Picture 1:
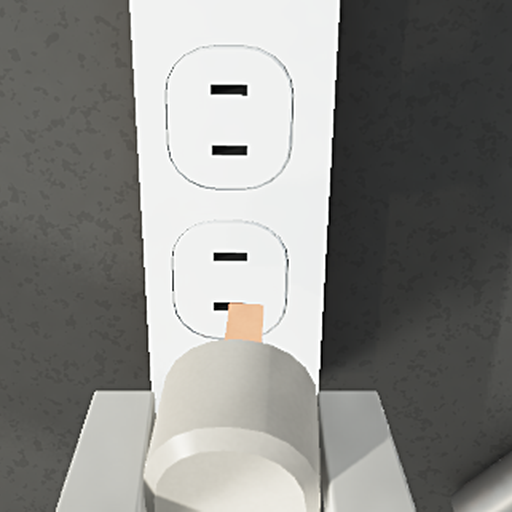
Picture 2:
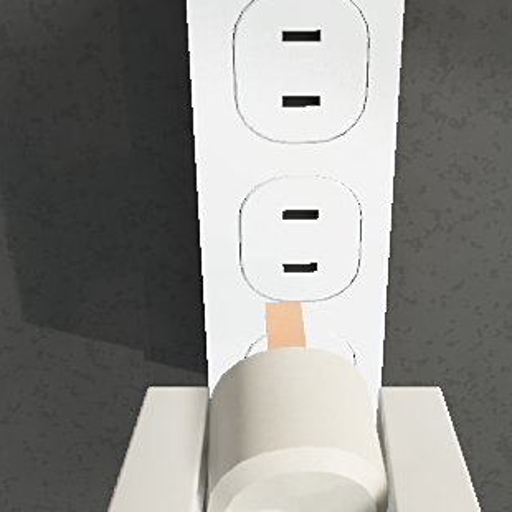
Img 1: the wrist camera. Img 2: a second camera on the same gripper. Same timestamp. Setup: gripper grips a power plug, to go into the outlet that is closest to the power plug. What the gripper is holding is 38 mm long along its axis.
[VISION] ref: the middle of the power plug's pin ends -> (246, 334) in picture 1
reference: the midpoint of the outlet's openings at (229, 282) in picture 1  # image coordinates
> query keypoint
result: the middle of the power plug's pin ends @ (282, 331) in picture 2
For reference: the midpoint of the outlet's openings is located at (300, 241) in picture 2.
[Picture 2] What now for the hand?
Tilt the power plug's back end 3° left, pivoting on its tip. Move the power plug 3.9 mm right and 4.0 mm closer to the camera. Then guide it straight in.
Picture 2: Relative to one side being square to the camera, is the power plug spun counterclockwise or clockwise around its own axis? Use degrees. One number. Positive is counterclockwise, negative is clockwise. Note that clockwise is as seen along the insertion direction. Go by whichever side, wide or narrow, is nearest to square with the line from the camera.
-4
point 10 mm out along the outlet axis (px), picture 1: (228, 312)
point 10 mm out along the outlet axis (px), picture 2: (302, 272)
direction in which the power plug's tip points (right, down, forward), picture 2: [-0.07, -0.45, 0.89]
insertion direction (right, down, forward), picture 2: [-0.03, -0.43, 0.90]
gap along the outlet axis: 21.8 mm
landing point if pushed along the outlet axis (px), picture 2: (281, 258)
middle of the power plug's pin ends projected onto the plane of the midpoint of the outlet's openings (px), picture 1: (248, 266)
